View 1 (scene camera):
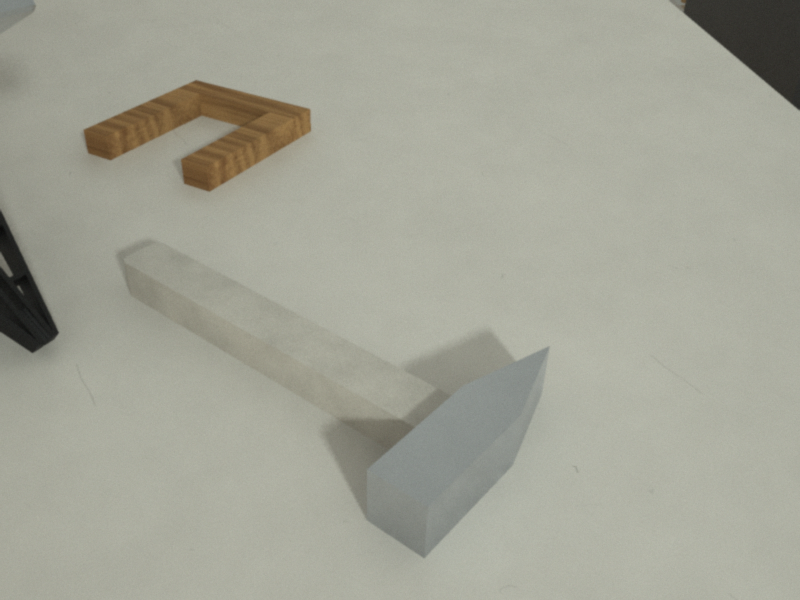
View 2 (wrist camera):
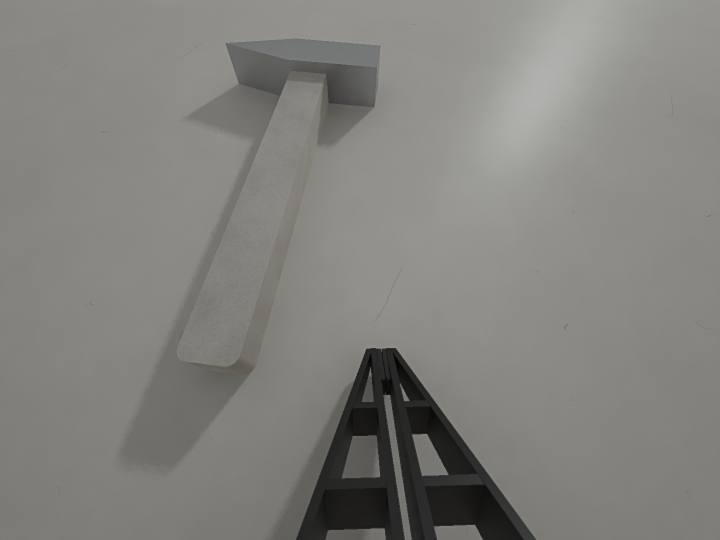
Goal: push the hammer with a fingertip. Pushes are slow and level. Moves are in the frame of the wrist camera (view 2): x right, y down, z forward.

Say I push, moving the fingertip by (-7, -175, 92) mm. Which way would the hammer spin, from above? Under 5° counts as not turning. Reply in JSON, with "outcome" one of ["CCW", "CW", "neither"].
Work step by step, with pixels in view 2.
The push goes from (380, 355) to (361, 57).
In view 2, it goes mostly up.
The center of mass is at (315, 82). Projected to the push's height, it's at (316, 92).
The push's line passes right of the center of mass.
Pushing up, right of the center of mass, turns it counterclockwise.
Answer: {"outcome": "CCW"}

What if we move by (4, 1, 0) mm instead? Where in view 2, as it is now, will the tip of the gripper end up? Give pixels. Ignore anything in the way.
(391, 358)
